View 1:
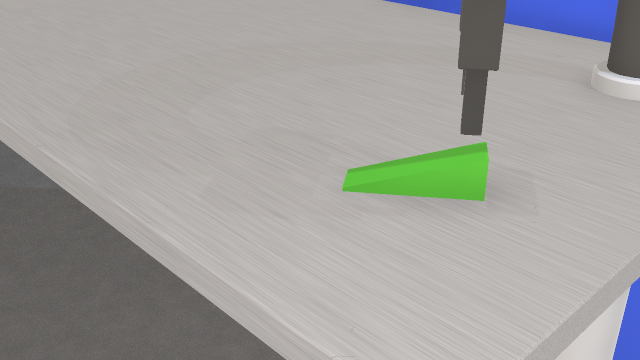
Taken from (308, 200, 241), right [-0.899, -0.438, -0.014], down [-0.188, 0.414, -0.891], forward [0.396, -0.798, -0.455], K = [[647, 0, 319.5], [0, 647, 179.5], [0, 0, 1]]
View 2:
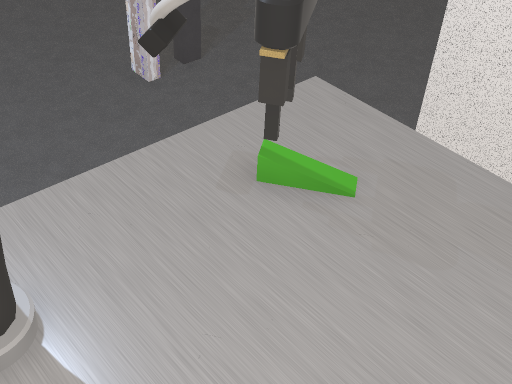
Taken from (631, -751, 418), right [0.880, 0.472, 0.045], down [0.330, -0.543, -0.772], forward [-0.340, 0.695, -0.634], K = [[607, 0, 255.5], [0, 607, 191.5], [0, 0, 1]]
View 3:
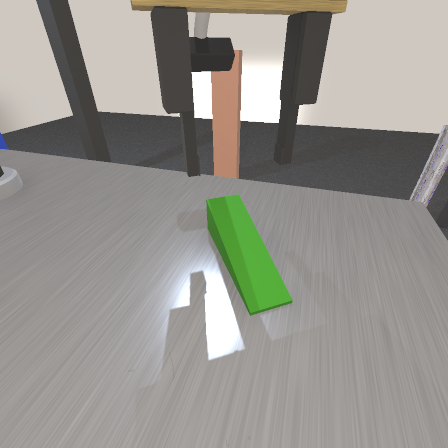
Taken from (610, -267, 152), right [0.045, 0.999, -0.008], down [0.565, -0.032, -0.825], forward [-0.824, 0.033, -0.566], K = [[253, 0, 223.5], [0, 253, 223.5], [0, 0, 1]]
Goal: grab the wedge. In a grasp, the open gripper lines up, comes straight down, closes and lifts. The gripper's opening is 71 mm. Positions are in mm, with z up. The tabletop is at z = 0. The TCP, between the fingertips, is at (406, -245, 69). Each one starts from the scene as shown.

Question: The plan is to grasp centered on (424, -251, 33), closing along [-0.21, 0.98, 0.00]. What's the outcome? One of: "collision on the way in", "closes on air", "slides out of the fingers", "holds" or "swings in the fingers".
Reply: closes on air

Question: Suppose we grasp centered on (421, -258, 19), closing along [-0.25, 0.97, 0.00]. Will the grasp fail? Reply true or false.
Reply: false

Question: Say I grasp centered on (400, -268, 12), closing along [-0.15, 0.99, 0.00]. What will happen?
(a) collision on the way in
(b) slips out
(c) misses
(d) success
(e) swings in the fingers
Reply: d

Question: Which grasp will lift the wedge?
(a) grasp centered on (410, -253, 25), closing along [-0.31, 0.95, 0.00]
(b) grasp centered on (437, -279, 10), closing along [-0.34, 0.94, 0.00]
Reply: (a)

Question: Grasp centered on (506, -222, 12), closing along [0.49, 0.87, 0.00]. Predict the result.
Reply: The fingers miss it, and close on air.

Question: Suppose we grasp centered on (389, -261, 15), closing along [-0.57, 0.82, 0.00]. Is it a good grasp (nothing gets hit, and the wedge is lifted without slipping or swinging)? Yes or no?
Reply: No

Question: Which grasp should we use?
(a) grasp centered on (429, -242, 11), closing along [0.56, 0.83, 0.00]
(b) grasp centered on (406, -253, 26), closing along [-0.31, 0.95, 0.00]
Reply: (b)

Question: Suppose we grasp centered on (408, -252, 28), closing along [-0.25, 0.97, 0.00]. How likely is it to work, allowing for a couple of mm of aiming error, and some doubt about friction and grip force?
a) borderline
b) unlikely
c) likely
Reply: c

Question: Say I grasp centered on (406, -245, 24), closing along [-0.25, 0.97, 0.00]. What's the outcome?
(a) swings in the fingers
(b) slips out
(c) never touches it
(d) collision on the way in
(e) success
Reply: e
